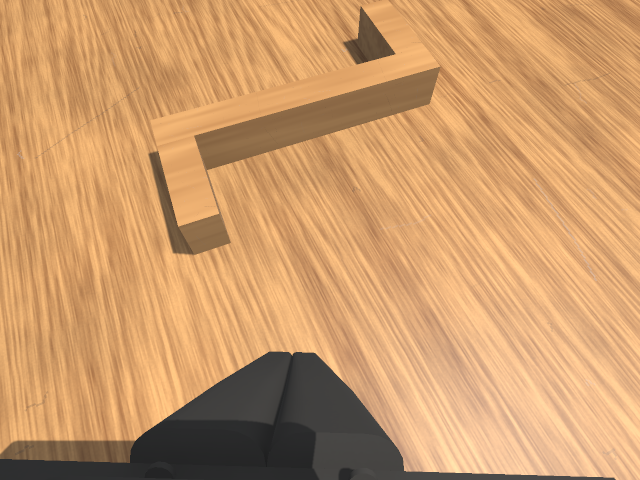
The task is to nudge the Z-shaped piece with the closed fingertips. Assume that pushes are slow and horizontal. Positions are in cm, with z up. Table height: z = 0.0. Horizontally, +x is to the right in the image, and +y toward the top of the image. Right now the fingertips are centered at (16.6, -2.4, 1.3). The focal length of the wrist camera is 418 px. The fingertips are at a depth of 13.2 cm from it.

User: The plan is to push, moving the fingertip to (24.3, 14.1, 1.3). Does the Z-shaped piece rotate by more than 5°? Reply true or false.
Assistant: true
